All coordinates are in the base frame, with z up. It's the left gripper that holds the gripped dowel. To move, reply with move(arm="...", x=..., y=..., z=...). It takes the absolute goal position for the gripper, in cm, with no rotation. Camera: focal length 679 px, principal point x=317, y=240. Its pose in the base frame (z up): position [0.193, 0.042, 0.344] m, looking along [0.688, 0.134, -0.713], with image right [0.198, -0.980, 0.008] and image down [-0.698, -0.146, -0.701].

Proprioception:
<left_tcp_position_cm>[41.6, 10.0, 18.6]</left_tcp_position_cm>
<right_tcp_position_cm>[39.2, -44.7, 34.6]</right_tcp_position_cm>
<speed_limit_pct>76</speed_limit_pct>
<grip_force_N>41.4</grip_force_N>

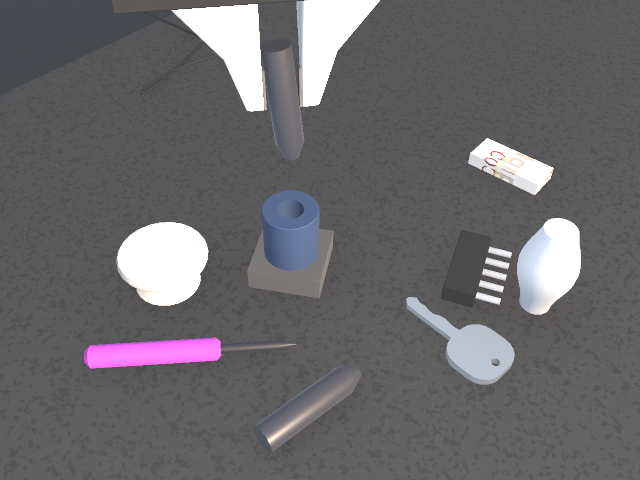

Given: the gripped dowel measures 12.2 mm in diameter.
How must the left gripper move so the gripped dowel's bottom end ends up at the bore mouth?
move(arm="left", x=41.5, y=10.1, z=15.6)
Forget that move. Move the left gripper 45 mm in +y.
move(arm="left", x=41.6, y=14.5, z=18.6)
